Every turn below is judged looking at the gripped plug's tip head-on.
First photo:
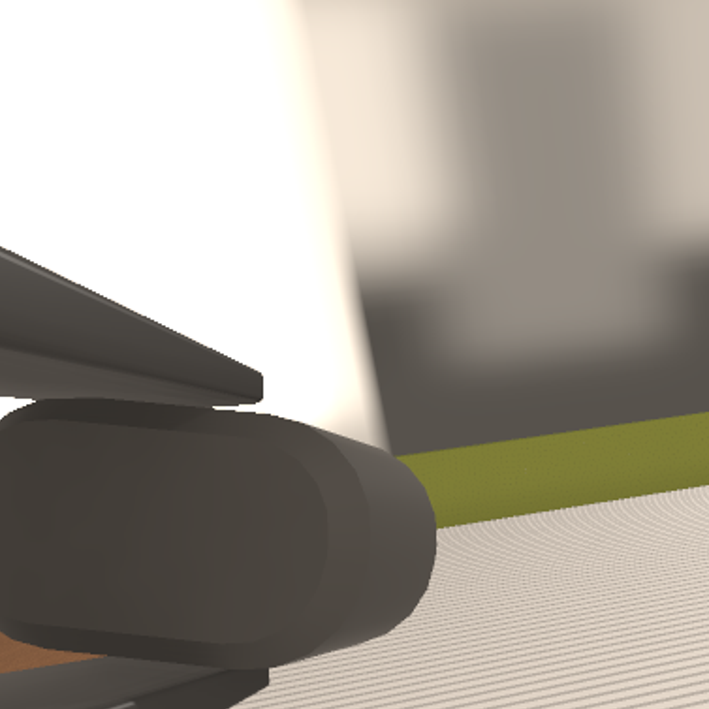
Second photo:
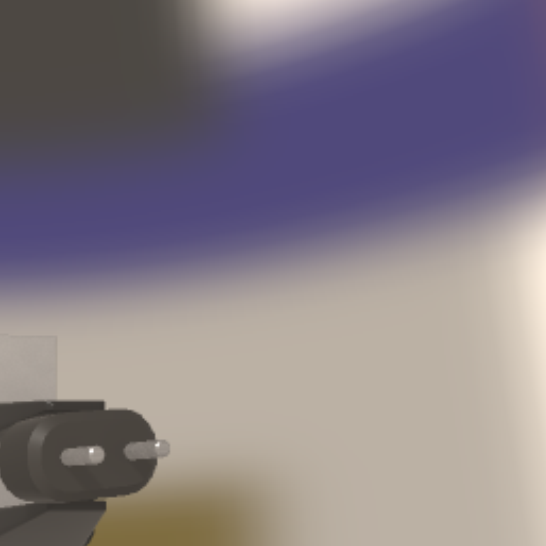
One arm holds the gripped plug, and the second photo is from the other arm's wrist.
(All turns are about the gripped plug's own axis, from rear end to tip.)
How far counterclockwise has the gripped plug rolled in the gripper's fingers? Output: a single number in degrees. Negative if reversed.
+6
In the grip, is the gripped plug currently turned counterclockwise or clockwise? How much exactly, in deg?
counterclockwise, 6°
